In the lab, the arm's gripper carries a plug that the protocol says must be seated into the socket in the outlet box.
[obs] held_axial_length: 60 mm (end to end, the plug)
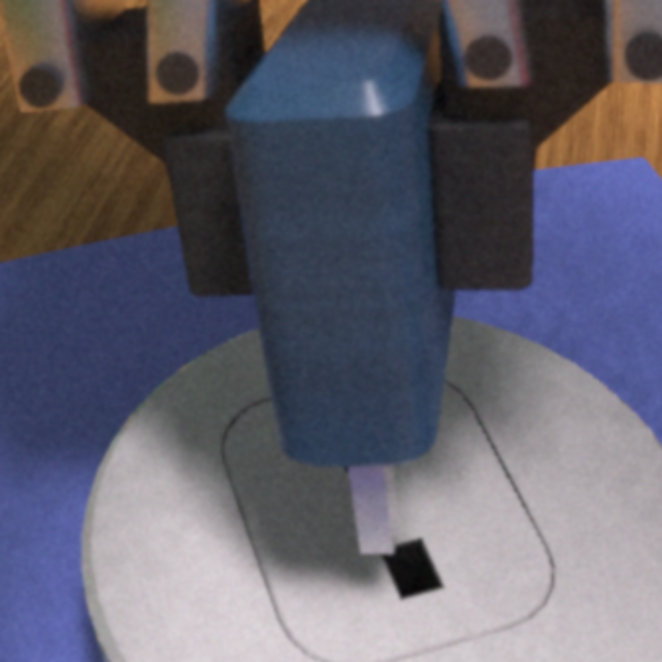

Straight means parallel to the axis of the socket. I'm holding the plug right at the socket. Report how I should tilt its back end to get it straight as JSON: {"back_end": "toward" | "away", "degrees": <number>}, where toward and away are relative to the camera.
{"back_end": "toward", "degrees": 12}
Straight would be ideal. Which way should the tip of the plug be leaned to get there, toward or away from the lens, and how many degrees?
Away from the lens, 12°
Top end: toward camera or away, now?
away
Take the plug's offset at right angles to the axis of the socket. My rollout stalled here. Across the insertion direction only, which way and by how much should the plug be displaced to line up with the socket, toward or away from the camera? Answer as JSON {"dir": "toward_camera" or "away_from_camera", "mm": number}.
{"dir": "away_from_camera", "mm": 1.5}
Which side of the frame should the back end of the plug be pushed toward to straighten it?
Right
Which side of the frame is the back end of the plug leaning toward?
Left
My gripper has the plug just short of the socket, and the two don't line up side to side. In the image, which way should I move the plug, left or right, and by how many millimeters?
Left, 0.7 mm
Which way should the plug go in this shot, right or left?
It should go left.
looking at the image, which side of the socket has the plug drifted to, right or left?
right
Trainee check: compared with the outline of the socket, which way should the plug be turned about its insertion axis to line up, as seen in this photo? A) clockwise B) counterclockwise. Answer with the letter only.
B
